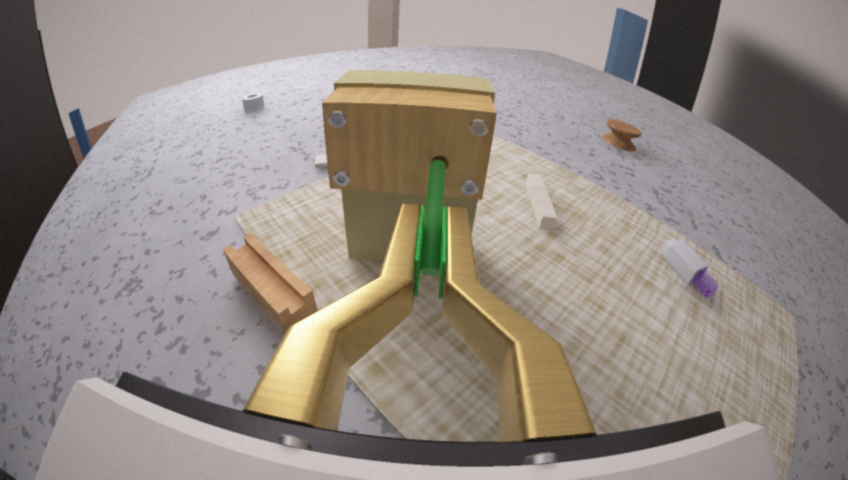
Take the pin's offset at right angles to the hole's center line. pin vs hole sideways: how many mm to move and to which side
0.7 mm, right

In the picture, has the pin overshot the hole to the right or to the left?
It has overshot to the left.

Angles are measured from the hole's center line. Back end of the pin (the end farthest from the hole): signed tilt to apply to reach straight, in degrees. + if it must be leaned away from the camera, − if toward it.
-21°

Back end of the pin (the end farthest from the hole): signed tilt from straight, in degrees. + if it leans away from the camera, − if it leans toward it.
21°
